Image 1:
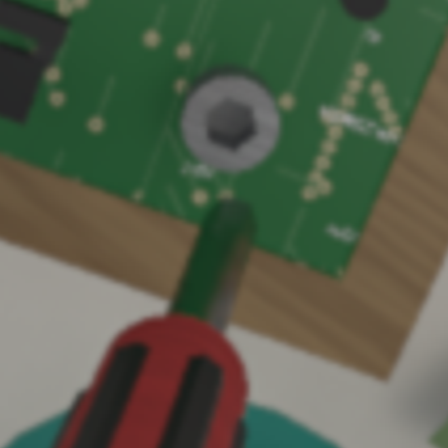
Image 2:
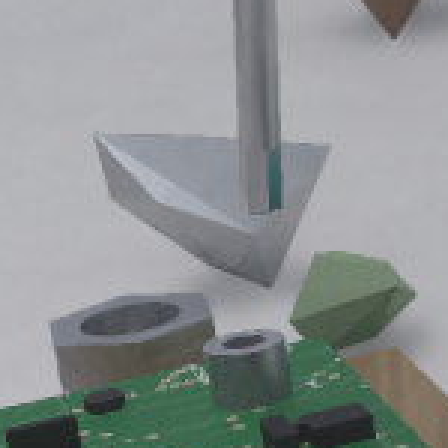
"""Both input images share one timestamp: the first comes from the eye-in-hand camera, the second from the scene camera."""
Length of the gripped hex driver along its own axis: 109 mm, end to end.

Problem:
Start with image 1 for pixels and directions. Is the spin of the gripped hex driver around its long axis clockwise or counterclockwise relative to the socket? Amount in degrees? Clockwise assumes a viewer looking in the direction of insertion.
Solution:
counterclockwise, 6°
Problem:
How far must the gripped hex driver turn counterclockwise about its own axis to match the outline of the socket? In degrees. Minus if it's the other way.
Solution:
-6
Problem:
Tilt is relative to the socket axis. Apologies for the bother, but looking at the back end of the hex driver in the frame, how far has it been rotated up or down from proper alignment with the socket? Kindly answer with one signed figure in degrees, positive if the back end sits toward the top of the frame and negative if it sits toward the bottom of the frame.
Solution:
-4°
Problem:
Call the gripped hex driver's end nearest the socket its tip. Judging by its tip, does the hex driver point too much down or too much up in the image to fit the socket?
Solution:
up
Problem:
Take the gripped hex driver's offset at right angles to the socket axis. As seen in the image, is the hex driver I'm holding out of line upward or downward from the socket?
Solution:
downward
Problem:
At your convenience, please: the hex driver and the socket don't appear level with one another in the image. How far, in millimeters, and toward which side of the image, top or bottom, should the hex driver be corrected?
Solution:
Toward the top, 6.8 mm
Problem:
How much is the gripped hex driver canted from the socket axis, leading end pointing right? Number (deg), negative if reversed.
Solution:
8
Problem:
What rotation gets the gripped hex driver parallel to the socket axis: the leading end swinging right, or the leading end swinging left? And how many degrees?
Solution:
left, 8°
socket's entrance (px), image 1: (230, 124)
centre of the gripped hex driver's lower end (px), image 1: (232, 219)
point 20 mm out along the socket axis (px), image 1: (234, 164)
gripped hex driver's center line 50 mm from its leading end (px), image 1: (160, 421)
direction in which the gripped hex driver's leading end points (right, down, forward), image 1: [0.25, -0.44, 0.86]
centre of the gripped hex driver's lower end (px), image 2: (261, 208)
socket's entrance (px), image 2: (243, 342)
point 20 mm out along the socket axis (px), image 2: (221, 213)
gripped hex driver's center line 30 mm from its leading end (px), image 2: (255, 13)
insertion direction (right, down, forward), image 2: [0.16, 0.93, 0.32]
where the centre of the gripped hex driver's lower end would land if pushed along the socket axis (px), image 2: (281, 329)
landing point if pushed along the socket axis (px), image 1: (229, 176)
